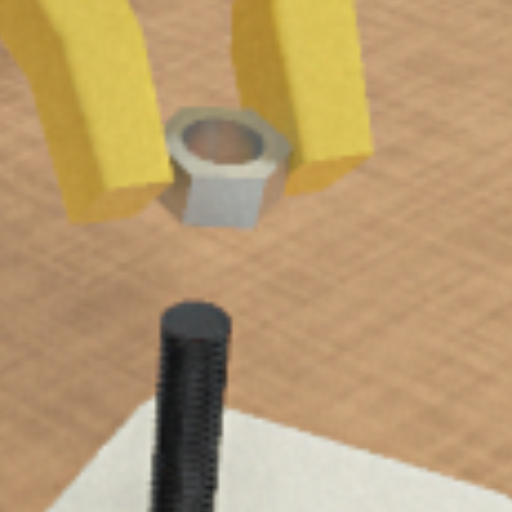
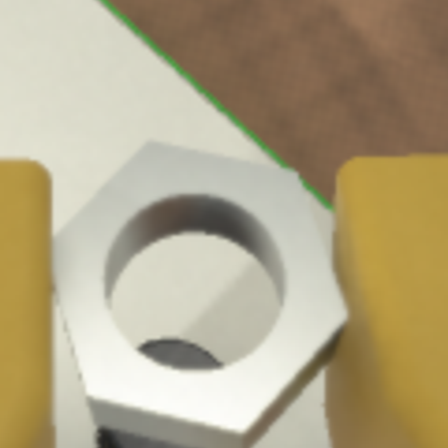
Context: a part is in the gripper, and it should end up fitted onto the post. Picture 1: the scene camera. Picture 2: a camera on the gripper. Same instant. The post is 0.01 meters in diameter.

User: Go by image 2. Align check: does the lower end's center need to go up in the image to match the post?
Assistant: No

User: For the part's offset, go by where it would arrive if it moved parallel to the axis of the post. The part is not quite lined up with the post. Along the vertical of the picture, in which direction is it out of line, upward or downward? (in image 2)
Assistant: Upward

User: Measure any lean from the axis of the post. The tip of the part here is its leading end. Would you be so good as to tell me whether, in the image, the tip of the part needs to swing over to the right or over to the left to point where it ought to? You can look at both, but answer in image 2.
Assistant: It needs to swing 3.4° over to the left.

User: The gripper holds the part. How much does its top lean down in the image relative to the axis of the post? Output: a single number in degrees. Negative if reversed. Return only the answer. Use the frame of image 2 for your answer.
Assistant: -6.7
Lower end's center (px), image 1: [212, 193]
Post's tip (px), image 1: [196, 318]
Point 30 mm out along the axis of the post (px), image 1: [210, 132]
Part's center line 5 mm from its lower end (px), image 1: [218, 163]
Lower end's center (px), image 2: [194, 317]
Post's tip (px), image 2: [171, 406]
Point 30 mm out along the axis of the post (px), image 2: [196, 358]
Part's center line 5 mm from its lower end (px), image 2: [194, 296]
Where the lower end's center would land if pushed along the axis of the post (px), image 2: [176, 358]
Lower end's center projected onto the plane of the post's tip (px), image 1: [201, 331]

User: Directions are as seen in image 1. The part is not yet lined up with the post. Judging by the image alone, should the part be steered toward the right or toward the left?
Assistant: Toward the left

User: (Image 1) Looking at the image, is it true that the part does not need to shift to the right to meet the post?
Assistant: Yes
